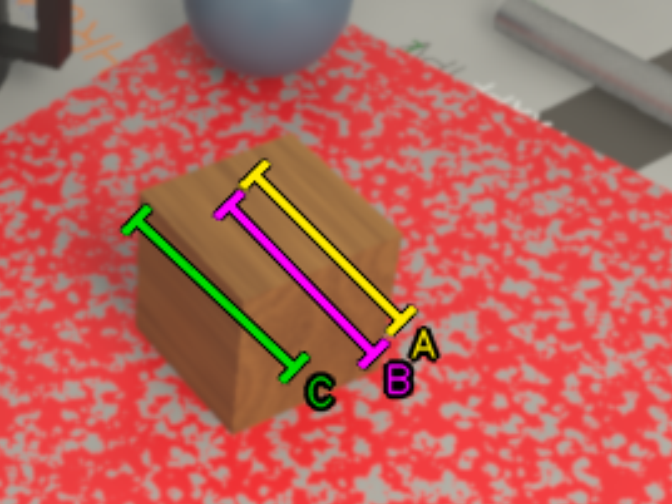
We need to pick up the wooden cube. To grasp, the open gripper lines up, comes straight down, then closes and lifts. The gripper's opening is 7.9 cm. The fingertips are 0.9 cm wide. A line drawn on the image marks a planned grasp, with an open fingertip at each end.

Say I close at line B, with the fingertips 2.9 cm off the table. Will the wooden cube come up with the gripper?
Yes.
